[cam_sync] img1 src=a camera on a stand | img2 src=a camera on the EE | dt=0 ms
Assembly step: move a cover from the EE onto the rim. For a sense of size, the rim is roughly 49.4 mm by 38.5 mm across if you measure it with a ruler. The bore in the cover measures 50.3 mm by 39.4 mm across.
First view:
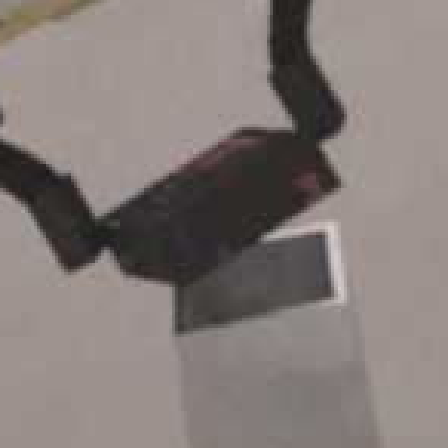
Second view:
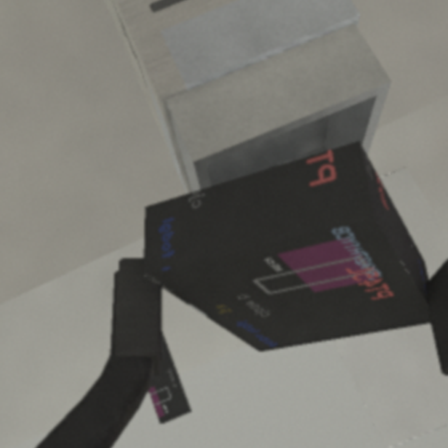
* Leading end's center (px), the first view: (231, 232)
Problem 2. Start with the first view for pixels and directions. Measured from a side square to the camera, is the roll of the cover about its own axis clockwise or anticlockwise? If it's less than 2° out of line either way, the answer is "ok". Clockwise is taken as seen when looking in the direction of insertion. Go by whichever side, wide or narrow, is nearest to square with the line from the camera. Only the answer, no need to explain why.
Anticlockwise
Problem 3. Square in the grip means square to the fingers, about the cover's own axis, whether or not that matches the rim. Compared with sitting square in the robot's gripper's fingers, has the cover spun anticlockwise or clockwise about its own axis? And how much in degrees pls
30.4° anticlockwise
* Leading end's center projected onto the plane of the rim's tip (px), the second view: (272, 187)
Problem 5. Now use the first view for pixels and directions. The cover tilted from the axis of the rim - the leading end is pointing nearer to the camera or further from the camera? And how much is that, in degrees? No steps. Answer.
9.8° nearer
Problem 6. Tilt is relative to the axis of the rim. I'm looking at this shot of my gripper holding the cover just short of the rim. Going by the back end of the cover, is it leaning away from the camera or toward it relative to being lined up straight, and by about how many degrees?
Away from the camera, 9.8°
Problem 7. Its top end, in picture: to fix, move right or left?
right
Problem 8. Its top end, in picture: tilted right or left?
left
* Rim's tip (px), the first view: (257, 276)
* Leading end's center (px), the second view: (296, 235)
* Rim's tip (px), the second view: (288, 178)
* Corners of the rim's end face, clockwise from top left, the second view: (193, 161), (391, 81), (356, 190), (215, 248)
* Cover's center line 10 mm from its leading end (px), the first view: (209, 194)
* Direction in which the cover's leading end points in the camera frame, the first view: [0.47, 0.86, 0.20]
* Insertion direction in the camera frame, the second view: [-0.35, -0.85, 0.39]
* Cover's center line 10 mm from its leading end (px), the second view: (301, 278)
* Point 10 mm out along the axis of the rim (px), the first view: (249, 235)
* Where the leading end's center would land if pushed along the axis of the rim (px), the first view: (241, 281)
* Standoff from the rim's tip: 12 mm
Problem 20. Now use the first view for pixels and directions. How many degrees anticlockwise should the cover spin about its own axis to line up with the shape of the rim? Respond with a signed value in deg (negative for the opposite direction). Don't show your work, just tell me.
-20.7
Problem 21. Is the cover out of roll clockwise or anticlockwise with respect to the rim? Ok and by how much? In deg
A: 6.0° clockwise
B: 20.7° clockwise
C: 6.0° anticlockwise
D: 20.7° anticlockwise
D
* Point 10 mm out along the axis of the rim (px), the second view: (308, 218)
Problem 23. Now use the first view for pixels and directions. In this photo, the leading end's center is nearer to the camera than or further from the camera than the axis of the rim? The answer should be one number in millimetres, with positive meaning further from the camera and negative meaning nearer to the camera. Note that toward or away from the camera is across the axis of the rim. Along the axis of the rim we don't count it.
-1
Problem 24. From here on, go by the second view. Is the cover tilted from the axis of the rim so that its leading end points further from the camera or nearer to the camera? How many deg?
12.5° further
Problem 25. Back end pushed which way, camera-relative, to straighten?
Away from the camera.
